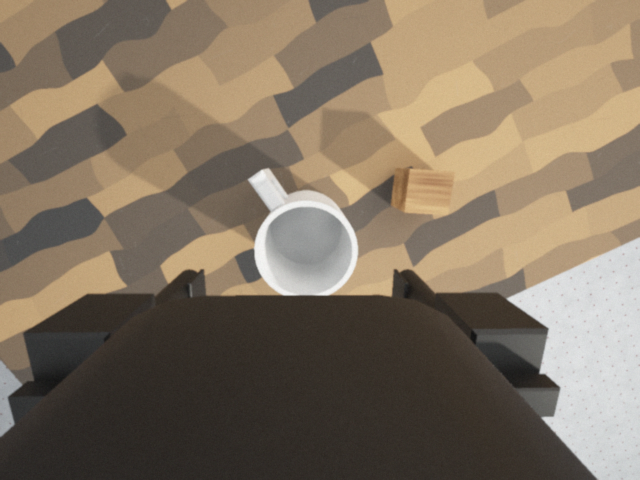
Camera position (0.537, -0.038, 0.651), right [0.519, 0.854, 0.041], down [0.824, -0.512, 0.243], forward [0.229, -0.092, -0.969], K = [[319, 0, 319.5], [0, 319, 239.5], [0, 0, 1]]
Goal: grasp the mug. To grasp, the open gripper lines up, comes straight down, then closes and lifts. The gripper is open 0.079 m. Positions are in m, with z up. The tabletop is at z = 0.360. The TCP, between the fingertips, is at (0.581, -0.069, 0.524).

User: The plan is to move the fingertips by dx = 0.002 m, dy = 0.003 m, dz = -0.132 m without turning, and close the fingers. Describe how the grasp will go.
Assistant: It's held firmly, and lifts cleanly.

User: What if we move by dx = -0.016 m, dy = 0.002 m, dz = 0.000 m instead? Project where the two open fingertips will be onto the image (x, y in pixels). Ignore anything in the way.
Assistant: (185, 258) and (377, 258)

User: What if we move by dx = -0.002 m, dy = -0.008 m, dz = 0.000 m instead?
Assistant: (188, 295) and (374, 295)

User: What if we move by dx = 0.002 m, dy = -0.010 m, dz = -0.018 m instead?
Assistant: (204, 289) and (367, 289)

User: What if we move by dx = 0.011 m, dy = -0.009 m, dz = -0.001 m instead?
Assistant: (204, 321) and (384, 320)

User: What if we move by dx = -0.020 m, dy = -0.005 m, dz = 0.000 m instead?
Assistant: (167, 257) and (359, 258)

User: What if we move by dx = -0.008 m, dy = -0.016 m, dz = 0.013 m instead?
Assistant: (149, 309) and (356, 308)

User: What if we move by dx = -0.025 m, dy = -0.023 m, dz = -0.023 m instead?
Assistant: (149, 254) and (314, 254)

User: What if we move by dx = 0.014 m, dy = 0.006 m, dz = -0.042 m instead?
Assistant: (253, 275) and (393, 275)
